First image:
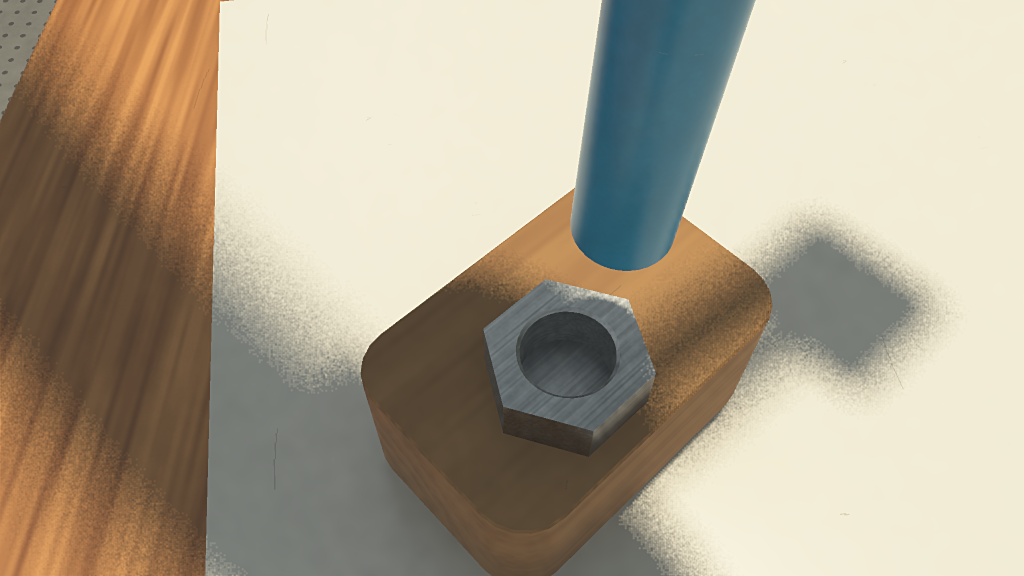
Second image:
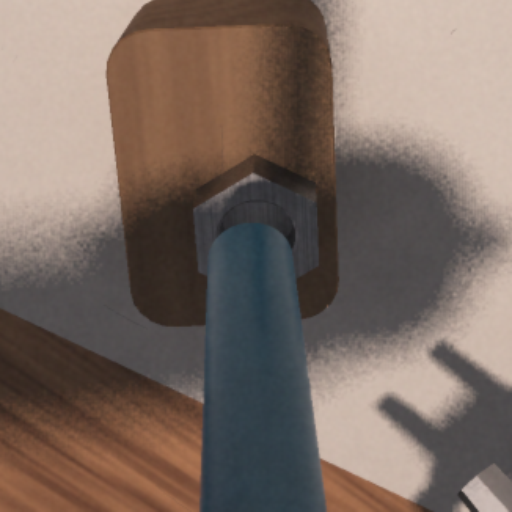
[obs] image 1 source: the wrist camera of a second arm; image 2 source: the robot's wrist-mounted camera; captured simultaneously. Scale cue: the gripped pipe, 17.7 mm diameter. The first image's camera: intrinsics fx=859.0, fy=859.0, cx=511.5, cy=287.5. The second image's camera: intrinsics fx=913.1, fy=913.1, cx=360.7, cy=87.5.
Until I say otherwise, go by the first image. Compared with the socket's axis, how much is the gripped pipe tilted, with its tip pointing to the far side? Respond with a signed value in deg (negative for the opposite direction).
3.7
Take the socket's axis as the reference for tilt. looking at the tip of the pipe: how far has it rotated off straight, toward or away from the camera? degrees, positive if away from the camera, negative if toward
+3.7°
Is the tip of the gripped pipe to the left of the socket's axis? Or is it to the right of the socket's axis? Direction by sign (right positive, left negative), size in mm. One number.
6.3
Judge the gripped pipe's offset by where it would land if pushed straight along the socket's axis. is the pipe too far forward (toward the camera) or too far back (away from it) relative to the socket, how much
too far back, 8.3 mm
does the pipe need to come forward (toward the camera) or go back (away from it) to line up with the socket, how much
forward, 8.3 mm
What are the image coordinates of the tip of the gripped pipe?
[622, 225]
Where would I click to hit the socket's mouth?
[568, 350]
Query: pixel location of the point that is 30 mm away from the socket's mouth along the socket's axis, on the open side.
[578, 260]
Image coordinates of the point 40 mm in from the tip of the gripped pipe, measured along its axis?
[664, 50]
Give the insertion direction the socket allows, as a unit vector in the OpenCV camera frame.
[0.00, 0.55, 0.83]
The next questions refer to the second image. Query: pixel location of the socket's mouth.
[257, 237]
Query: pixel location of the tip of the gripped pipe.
[250, 260]
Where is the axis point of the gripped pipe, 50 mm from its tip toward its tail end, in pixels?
[258, 421]
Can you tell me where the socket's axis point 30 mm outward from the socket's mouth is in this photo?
[252, 303]
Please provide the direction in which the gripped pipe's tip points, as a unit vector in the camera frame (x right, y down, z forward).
[-0.14, -0.34, 0.93]
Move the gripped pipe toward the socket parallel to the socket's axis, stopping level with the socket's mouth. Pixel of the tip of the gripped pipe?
[255, 198]
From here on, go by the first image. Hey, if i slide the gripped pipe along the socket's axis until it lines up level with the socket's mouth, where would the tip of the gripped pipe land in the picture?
[605, 319]
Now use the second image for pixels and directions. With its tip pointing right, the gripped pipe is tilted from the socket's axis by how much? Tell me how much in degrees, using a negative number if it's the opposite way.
-3.8
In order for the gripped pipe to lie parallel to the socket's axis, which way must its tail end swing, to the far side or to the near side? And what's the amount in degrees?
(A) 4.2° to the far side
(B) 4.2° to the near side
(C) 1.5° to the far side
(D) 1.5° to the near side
D
